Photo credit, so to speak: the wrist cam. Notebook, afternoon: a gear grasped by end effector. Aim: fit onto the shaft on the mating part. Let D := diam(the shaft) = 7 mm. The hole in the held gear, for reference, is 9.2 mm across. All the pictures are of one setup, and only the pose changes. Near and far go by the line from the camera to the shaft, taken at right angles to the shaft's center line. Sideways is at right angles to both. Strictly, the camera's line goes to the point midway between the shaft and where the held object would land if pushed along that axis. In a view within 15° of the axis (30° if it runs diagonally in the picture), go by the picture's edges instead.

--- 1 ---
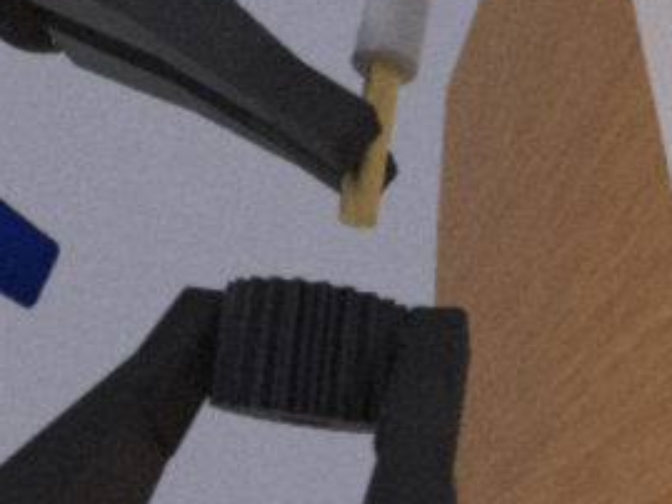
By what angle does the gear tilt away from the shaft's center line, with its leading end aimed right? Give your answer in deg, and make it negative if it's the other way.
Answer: -1.9
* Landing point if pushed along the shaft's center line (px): (334, 217)

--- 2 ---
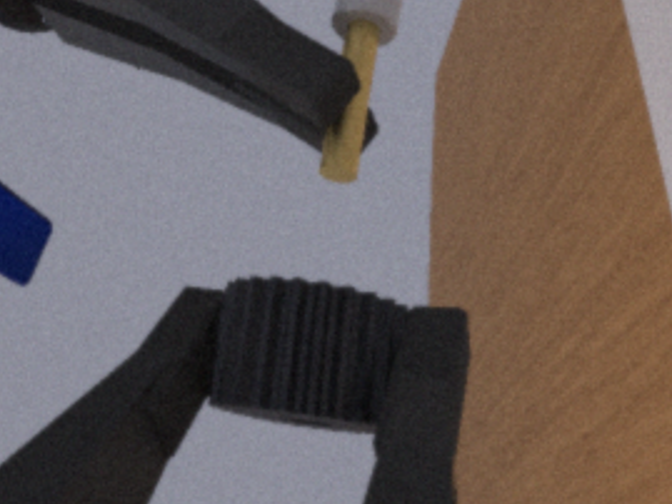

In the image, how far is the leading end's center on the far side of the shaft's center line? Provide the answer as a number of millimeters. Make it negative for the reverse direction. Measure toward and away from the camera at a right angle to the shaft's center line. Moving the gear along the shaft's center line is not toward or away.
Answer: 0.0

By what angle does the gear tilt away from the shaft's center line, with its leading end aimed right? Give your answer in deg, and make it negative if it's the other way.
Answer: 0.0
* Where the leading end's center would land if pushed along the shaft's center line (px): (337, 174)

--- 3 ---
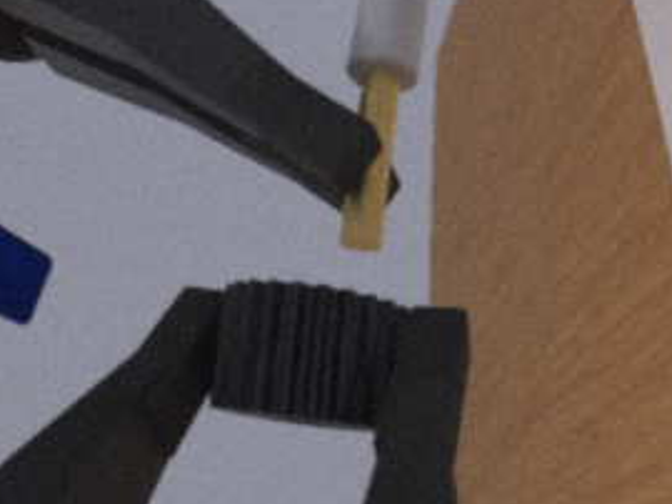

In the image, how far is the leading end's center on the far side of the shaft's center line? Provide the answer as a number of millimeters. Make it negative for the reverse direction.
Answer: 5.0

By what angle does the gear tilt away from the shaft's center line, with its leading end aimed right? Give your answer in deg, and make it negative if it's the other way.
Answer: 0.0
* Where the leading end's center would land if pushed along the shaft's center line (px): (326, 248)

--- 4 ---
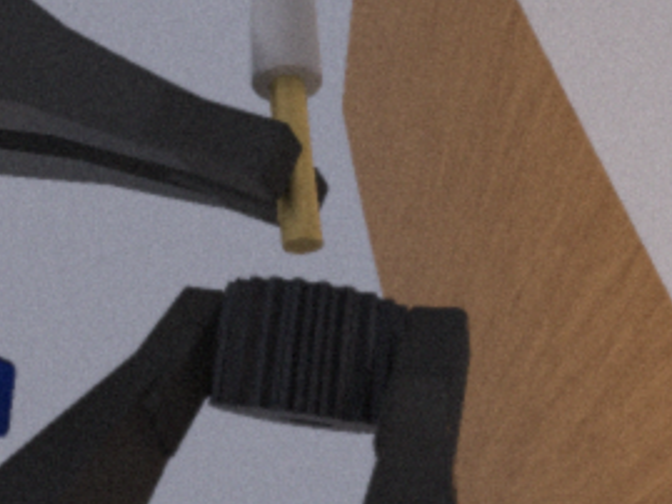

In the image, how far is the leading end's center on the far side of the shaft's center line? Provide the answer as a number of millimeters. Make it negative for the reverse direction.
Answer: 4.3

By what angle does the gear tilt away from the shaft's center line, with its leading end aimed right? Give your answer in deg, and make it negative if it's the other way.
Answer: 15.2
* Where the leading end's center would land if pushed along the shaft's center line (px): (312, 254)

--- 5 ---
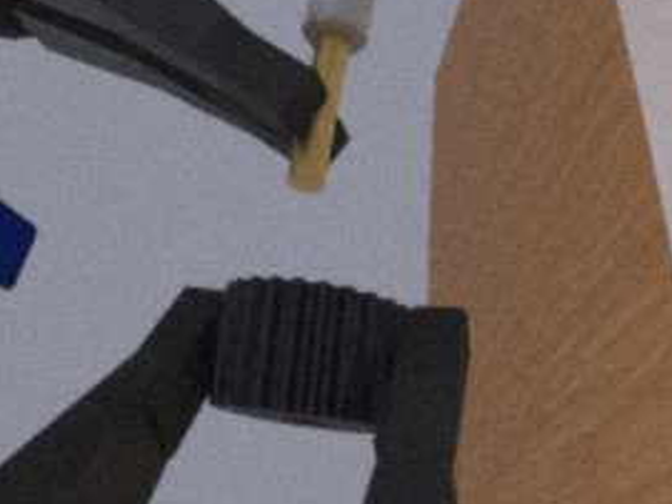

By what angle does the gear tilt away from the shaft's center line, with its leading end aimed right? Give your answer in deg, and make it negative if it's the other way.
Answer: 0.0
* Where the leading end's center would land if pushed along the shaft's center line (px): (336, 187)

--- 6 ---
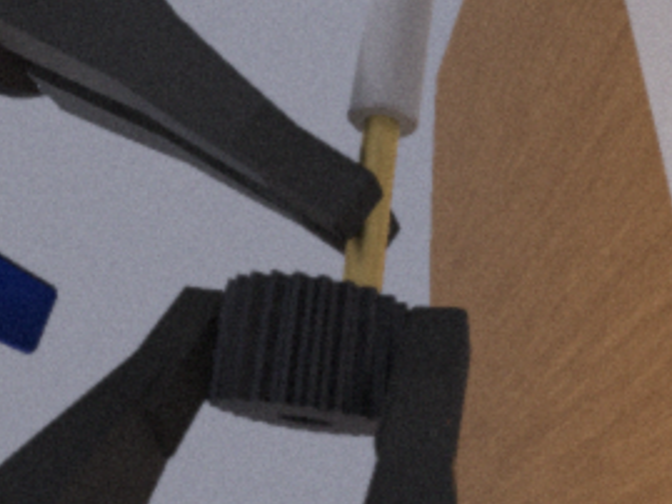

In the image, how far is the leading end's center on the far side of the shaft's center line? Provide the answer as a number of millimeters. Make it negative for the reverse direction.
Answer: -1.3

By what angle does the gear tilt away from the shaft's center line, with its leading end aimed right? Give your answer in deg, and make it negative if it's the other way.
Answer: 0.2
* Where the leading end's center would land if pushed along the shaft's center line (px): (322, 281)
